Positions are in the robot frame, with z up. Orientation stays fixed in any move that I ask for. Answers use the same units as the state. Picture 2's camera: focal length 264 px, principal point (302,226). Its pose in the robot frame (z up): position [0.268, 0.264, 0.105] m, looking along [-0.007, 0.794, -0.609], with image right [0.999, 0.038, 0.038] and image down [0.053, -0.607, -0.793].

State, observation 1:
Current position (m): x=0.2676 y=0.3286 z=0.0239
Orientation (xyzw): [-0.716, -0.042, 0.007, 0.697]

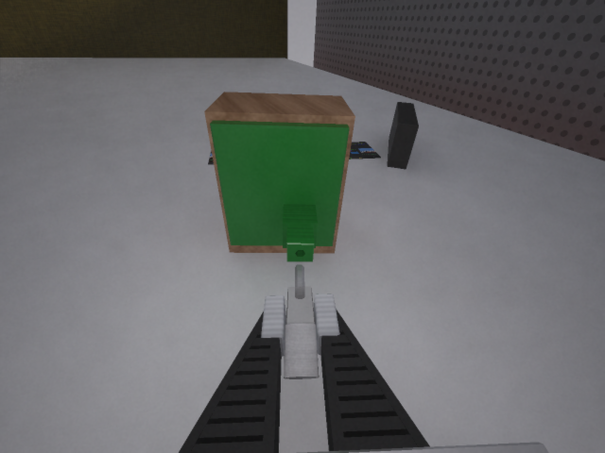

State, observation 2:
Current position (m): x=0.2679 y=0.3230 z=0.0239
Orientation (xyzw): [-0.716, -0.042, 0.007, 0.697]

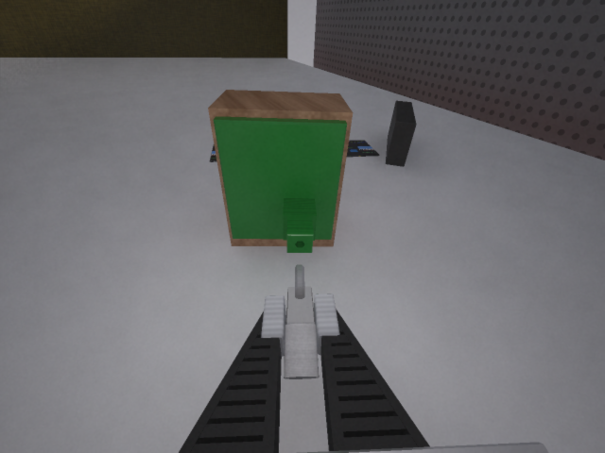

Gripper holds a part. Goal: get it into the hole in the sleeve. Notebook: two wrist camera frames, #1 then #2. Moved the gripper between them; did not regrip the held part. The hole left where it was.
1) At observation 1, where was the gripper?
x=0.2676 y=0.3286 z=0.0239

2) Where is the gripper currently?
x=0.2679 y=0.3230 z=0.0239

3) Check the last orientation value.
[-0.716, -0.042, 0.007, 0.697]
